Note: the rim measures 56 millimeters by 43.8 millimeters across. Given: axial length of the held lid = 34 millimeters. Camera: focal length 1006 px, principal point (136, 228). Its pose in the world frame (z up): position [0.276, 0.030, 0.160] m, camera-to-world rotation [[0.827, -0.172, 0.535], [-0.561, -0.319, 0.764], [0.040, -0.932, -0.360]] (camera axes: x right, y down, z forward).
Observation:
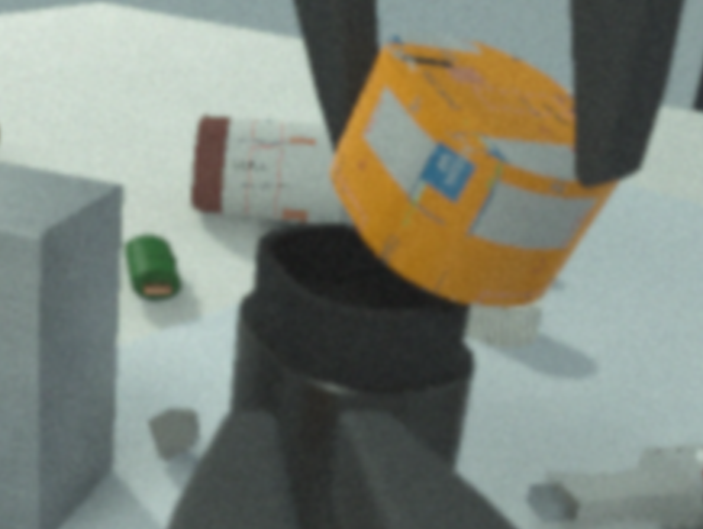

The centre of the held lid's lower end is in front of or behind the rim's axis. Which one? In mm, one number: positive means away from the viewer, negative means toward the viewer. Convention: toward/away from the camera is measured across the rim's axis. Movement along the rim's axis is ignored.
8.8
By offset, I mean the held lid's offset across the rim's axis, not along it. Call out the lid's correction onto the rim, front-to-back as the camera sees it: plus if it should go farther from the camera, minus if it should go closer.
-8.8 mm
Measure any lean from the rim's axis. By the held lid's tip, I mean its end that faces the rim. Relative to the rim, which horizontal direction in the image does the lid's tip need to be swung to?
Right
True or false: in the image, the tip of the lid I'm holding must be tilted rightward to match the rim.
True
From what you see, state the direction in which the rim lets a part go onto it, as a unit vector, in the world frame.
[0.00, 0.00, -1.00]
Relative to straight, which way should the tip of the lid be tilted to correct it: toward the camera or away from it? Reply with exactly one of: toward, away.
toward
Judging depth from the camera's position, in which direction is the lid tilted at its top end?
Toward the camera's position
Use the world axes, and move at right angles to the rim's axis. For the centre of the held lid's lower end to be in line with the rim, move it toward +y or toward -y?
+y
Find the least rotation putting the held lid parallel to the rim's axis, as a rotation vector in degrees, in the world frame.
[-19, -2, 0]
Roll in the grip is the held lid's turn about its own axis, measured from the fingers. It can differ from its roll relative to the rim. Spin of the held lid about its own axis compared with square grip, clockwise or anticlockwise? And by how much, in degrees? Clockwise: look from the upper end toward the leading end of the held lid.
clockwise, 11.8°
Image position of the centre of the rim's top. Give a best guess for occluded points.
(359, 264)
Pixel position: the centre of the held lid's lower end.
(436, 222)
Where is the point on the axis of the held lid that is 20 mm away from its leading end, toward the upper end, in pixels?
(473, 153)
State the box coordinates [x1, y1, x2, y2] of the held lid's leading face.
[329, 150, 548, 308]
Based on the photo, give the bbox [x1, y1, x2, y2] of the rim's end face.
[256, 222, 471, 317]
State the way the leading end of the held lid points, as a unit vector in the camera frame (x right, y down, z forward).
[-0.25, 0.78, 0.58]
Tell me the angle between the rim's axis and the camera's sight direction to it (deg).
67.9°
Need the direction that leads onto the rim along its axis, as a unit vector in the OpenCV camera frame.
[-0.04, 0.93, 0.36]
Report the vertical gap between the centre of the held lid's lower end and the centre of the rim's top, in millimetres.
10.1 mm
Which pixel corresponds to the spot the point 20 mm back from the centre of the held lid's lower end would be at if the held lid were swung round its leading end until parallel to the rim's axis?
(448, 141)
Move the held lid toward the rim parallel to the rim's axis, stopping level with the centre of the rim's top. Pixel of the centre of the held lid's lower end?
(430, 261)
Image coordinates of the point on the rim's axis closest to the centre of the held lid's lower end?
(365, 225)
